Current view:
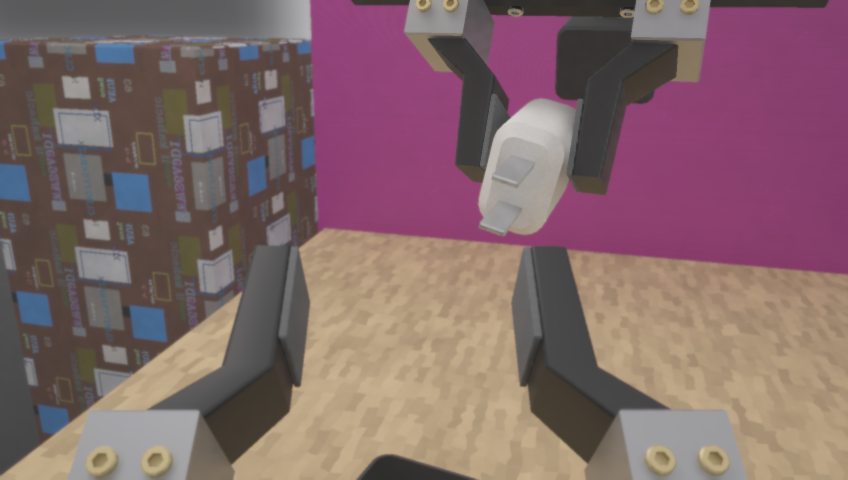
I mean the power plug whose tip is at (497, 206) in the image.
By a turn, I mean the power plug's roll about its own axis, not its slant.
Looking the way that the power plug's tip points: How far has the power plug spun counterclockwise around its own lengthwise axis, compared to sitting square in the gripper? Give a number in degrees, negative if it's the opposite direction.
13
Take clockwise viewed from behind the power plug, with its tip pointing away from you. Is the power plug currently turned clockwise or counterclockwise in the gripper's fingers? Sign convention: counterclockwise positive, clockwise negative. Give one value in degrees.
13
